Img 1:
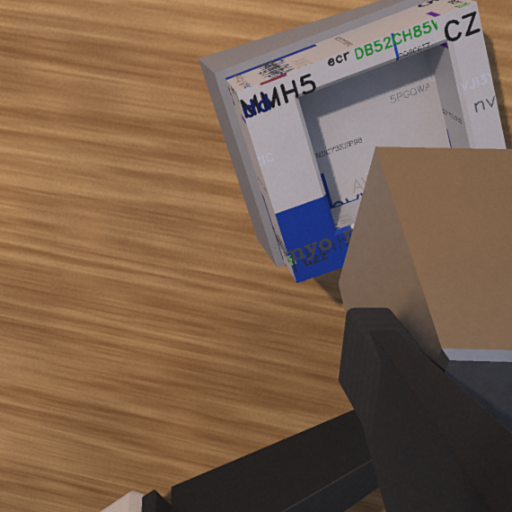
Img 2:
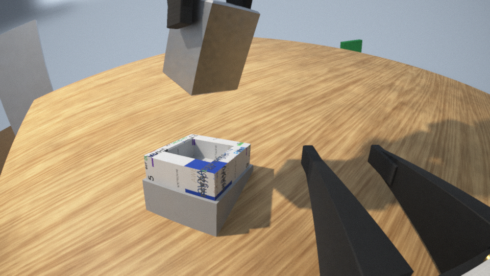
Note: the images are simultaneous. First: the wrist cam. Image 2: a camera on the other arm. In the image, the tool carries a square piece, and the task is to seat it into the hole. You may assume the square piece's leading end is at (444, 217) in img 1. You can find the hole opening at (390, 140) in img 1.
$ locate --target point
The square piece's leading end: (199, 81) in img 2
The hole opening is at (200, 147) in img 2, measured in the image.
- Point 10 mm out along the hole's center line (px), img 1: (404, 151)
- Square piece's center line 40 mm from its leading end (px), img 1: (503, 371)
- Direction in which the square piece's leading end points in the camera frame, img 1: [0.04, -0.70, 0.72]
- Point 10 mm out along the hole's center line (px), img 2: (200, 134)
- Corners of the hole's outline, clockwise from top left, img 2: (164, 151), (193, 137), (234, 144), (210, 161)
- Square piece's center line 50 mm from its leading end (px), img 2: (217, 5)
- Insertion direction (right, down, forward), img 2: [-0.05, 0.96, 0.29]
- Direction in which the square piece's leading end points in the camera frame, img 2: [-0.28, 0.80, 0.53]
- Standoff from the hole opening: 47 mm
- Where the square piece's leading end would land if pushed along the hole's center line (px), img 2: (199, 150)
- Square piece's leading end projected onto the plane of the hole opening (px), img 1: (372, 155)
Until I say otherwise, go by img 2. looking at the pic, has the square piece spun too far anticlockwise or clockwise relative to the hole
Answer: clockwise
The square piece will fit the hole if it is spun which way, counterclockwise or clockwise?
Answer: counterclockwise
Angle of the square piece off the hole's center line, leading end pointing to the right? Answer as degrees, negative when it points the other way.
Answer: -10
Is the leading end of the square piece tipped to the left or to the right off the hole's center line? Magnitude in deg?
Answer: Left, 10°
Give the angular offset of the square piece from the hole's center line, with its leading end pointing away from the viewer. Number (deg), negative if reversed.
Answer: +19
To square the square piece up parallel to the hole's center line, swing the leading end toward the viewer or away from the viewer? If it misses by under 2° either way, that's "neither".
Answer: Toward
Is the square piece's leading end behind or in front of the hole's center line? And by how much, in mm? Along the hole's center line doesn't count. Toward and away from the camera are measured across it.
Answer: In front, 5 mm
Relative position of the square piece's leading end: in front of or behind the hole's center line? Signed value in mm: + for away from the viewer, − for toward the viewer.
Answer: -5
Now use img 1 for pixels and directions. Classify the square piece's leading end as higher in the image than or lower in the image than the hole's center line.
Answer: Lower
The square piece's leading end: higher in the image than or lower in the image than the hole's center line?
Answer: Lower
